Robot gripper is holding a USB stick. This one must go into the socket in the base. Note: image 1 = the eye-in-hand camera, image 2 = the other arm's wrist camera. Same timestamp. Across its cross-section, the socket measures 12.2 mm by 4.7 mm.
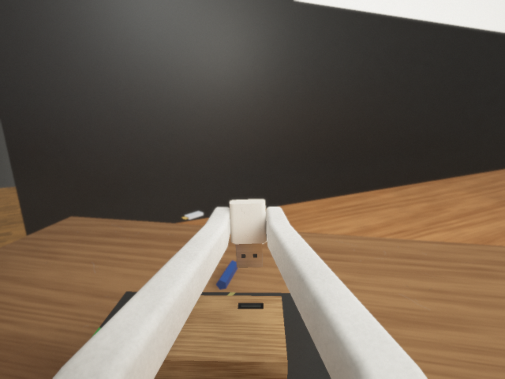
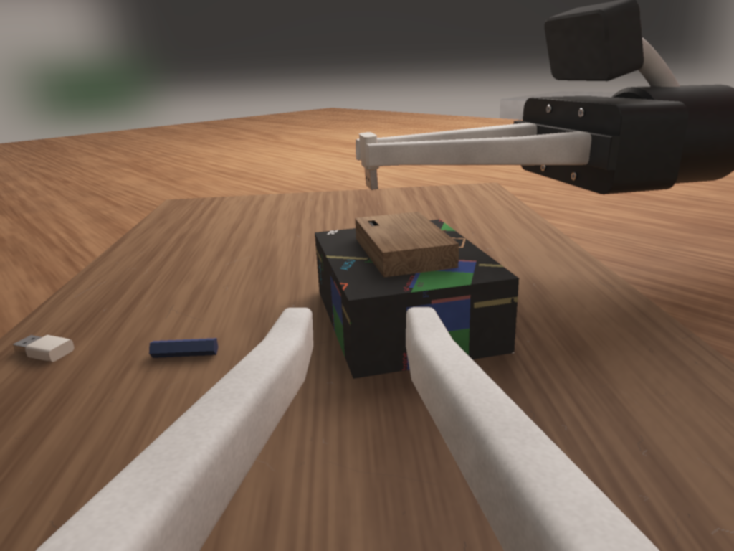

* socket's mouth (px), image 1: (250, 305)
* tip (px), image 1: (249, 265)
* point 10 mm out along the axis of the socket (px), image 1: (250, 287)
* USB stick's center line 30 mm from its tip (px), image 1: (247, 202)
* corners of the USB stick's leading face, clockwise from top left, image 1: (237, 263), (262, 262), (263, 267), (236, 268)
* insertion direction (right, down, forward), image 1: [0.02, 0.97, 0.26]
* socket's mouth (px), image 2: (373, 223)
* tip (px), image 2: (372, 187)
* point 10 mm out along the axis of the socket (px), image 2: (372, 206)
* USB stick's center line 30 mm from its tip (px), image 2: (367, 135)
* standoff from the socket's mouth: 21.6 mm
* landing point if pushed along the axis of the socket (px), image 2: (373, 223)
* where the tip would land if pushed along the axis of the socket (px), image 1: (250, 305)
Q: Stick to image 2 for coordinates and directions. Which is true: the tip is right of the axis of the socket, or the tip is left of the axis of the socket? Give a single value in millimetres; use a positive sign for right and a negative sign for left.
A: 0.1
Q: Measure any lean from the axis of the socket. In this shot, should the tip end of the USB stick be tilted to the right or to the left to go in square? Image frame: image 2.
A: It should be tilted to the left.
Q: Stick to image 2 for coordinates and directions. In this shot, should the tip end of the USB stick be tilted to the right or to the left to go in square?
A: It should be tilted to the left.
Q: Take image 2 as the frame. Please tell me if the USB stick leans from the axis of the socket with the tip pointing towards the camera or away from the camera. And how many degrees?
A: away, 2 degrees
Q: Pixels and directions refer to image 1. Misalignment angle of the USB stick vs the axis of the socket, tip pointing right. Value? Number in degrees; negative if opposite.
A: 1
